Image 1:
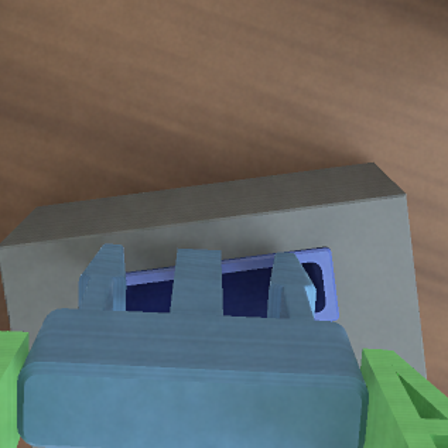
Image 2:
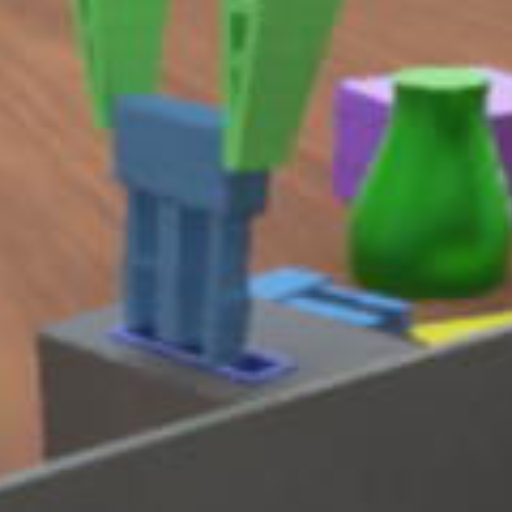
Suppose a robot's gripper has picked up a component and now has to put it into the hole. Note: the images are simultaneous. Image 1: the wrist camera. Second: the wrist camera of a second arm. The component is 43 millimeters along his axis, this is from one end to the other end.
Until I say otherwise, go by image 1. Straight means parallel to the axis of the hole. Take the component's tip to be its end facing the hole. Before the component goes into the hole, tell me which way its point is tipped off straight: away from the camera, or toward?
Toward

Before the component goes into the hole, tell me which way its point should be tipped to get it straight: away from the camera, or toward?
Away

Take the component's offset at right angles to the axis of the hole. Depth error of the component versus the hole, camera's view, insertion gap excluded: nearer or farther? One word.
nearer

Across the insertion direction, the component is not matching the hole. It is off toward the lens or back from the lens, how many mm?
Toward the lens, 6.0 mm.

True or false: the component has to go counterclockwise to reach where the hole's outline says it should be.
True.

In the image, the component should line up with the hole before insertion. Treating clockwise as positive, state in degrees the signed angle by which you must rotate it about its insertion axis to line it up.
-11°

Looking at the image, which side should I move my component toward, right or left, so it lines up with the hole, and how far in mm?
Right, 3.3 mm

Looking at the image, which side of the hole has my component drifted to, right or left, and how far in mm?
Left, 3.3 mm

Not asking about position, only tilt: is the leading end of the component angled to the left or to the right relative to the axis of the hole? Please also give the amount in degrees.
1° left

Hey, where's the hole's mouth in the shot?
(216, 299)

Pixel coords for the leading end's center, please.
(198, 270)

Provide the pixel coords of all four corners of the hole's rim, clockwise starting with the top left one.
(105, 288), (320, 260), (327, 311), (113, 338)

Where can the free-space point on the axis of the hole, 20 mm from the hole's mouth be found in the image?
(214, 349)

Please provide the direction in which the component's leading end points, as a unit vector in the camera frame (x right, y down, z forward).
[0.00, -0.18, 0.98]

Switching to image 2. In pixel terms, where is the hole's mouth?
(199, 346)

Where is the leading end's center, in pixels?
(182, 342)

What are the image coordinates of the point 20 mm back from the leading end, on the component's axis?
(185, 236)

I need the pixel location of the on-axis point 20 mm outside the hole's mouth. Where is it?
(198, 245)

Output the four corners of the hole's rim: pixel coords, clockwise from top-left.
(119, 330), (151, 320), (284, 363), (251, 376)

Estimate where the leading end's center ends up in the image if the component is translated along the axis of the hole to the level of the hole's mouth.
(182, 358)

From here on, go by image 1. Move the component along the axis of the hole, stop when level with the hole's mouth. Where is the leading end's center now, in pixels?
(198, 264)

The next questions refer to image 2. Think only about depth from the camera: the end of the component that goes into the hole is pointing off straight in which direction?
Toward the camera
